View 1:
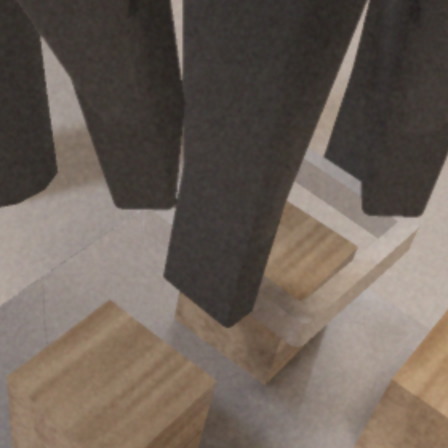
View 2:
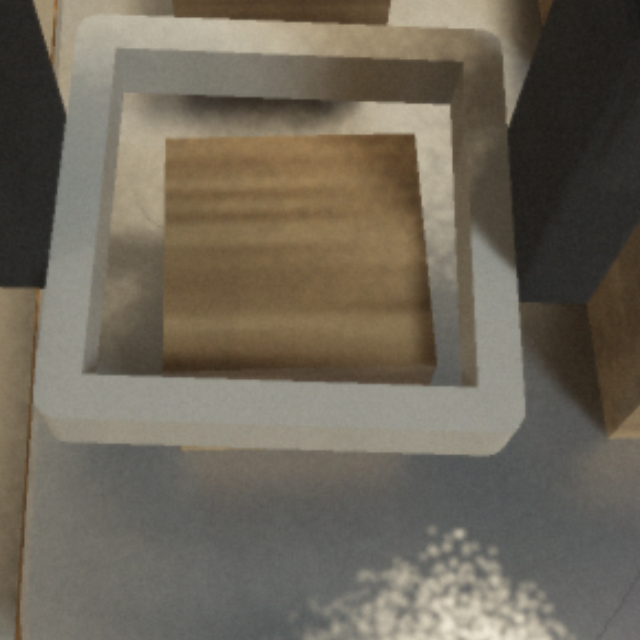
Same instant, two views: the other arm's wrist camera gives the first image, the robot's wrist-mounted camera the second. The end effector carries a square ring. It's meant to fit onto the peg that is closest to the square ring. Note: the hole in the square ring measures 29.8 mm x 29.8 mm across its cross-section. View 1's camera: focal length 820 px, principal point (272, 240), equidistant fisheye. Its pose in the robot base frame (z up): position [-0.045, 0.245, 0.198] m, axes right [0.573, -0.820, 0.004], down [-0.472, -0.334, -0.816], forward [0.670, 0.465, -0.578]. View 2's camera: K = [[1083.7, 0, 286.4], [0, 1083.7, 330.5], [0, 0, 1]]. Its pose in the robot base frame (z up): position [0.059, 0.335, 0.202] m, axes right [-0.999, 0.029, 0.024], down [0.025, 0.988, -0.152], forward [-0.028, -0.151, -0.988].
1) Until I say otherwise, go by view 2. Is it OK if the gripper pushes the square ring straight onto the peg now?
Not yet. Turn the square ring 3.4 degrees anticlockwise, as seen from its rear end. Then guide it straight on.
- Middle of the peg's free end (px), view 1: (276, 243)
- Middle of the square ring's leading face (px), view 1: (280, 238)
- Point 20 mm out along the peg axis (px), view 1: (302, 158)
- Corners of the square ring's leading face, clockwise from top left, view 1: (137, 228), (266, 149), (412, 247), (296, 351)
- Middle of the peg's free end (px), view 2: (295, 246)
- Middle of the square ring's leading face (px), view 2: (283, 243)
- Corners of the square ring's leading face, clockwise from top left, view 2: (89, 59), (486, 74), (507, 457), (45, 442)
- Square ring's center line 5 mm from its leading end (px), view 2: (285, 215)
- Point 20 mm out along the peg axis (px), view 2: (301, 112)
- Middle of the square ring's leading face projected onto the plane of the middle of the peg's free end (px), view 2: (283, 247)
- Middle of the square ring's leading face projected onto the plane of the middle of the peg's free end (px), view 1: (279, 240)
